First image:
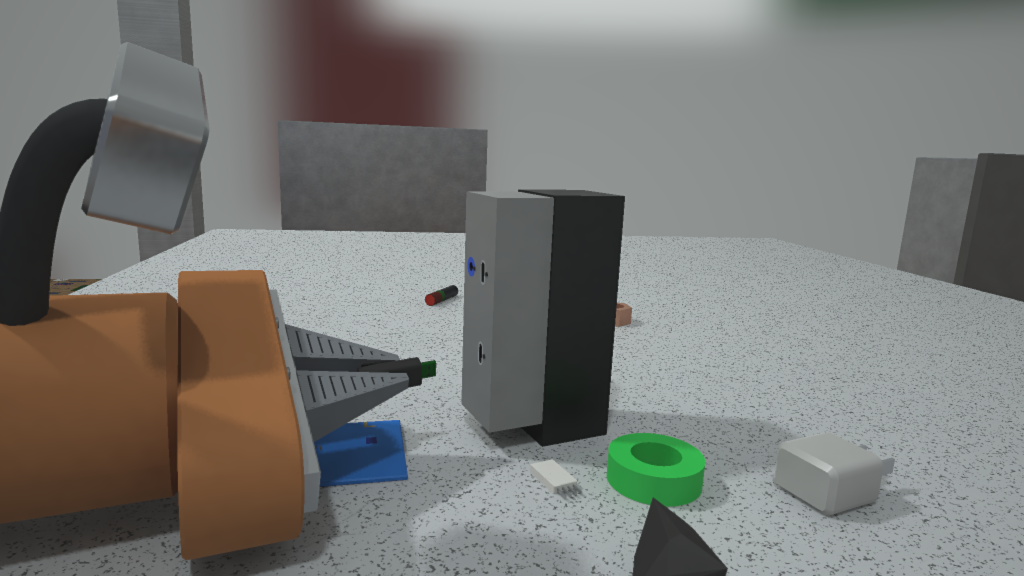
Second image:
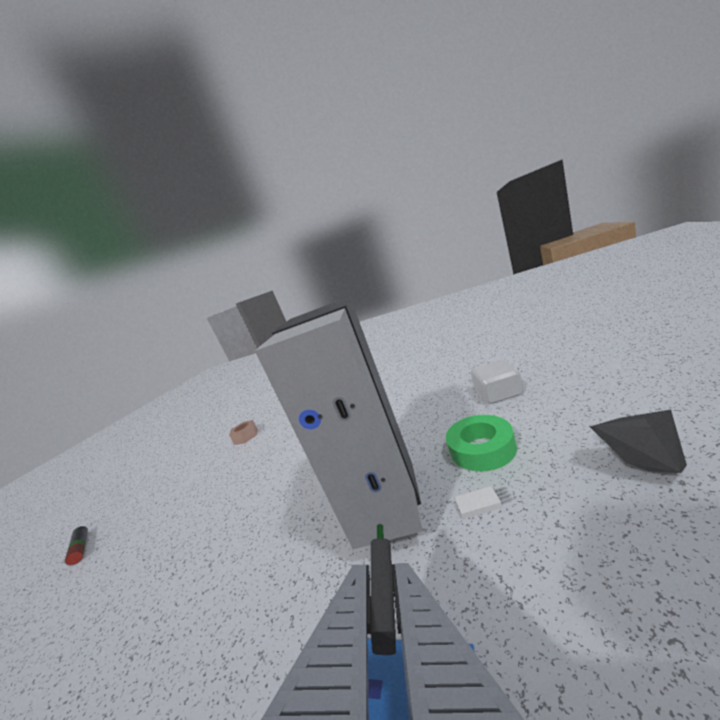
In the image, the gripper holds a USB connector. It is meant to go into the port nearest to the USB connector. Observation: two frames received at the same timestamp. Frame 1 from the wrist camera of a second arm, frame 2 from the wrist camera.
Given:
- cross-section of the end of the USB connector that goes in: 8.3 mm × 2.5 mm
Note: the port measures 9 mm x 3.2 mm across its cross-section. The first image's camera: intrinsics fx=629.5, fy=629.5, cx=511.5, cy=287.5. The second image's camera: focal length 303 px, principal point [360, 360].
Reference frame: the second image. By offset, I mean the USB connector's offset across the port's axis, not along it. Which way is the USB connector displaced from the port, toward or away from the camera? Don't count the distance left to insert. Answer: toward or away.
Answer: away
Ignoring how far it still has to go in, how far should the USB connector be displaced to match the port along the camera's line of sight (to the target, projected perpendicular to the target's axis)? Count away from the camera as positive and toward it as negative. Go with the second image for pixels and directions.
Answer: -4 mm
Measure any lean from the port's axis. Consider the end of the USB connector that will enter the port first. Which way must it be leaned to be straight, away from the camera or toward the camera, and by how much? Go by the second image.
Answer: Away from the camera, 6°
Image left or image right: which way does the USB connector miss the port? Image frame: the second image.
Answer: Image right
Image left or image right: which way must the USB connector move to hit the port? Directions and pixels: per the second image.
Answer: Image left
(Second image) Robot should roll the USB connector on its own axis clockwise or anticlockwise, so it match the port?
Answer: anticlockwise
